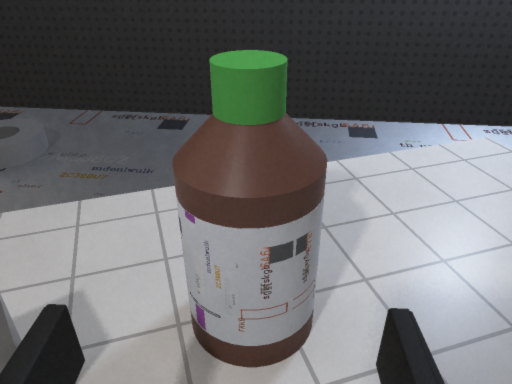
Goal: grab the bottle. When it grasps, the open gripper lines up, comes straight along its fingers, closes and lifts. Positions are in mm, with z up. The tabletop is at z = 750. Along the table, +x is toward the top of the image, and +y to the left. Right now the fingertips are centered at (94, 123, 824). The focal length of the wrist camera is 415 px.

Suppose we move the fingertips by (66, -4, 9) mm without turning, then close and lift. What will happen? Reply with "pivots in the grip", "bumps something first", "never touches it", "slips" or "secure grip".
secure grip

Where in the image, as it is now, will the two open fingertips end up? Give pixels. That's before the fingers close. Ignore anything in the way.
(141, 186) and (352, 187)

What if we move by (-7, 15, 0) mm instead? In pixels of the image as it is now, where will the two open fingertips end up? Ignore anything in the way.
(9, 355) and (330, 360)

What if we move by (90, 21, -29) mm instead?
(113, 226) and (282, 227)

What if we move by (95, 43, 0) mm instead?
(60, 172) and (238, 173)
